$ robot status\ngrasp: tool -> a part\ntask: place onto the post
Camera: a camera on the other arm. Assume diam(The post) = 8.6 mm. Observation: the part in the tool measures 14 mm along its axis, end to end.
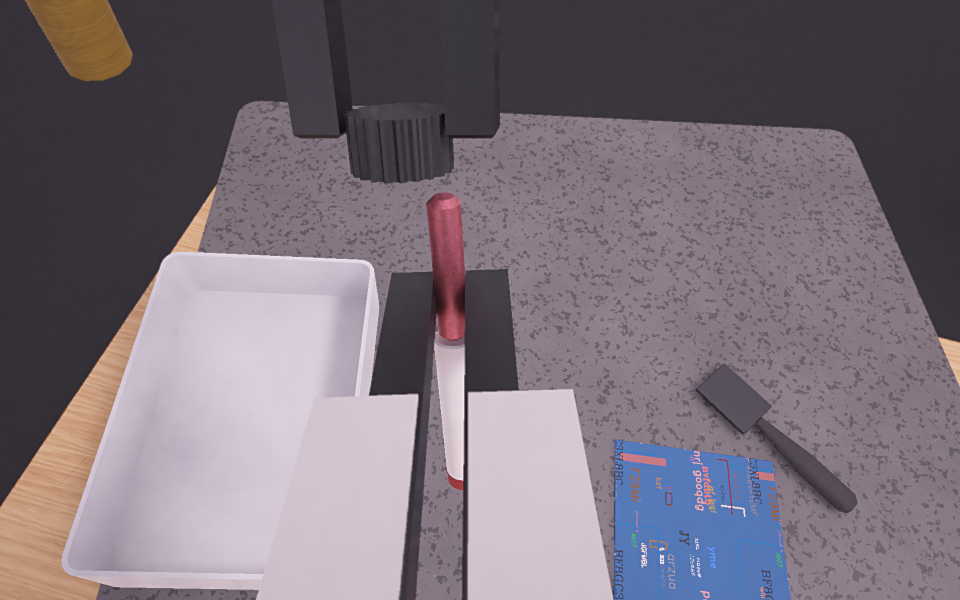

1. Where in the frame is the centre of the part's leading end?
[402, 169]
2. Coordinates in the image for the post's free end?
[442, 196]
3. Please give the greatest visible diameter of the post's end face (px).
21
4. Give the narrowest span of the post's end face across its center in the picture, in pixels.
8
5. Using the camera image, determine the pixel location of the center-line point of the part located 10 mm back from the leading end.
[399, 128]
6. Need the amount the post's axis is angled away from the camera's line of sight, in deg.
68
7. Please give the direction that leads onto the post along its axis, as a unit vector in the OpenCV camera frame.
[0.04, 0.85, 0.53]
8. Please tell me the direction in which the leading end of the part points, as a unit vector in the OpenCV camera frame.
[0.02, 0.90, 0.44]
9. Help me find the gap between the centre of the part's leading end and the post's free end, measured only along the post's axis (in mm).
5.4
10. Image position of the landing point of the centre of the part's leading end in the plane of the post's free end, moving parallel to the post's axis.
[405, 190]
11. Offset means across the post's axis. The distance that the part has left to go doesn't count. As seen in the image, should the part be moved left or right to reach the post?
Right
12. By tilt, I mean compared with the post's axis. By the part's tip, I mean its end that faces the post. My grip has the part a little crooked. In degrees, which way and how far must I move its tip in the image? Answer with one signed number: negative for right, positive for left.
-2°
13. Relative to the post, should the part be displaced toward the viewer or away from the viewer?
Toward the viewer
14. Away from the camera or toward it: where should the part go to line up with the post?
Toward it
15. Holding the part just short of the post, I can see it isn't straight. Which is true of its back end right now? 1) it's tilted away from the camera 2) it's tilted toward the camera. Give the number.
1
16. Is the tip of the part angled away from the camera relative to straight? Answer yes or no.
no
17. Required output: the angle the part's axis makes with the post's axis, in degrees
6
